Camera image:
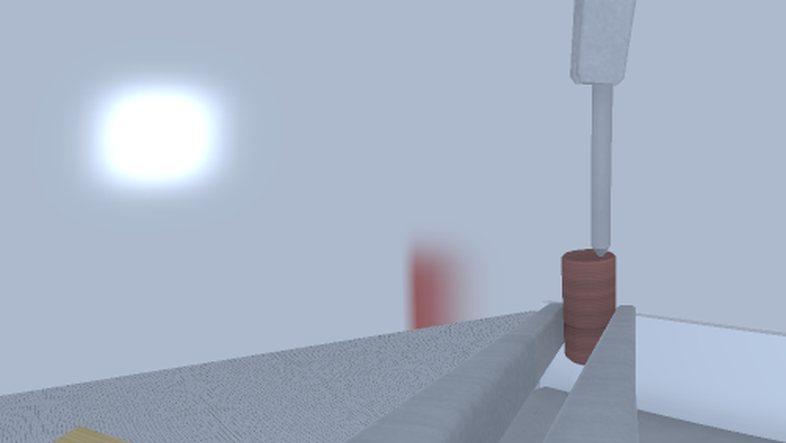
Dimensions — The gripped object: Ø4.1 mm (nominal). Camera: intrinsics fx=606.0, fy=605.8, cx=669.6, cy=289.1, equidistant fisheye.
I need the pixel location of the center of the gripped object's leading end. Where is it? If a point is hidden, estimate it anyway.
[600, 256]
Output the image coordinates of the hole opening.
[588, 255]
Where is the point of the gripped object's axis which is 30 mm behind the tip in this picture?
[602, 116]
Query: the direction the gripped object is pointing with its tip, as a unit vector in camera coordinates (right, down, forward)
[-0.05, 0.91, 0.42]
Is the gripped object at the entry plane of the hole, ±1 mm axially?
yes
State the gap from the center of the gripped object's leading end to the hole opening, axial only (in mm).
0 mm
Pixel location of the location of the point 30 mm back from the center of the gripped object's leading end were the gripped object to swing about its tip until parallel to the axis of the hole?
[600, 114]
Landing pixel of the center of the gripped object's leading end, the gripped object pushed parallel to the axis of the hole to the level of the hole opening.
[600, 257]
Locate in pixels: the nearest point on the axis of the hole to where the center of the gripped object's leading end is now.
[588, 254]
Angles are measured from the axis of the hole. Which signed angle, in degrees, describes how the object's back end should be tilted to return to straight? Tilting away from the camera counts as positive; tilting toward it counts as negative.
+7.1°
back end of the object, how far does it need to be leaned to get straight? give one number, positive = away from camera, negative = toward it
+7.1°
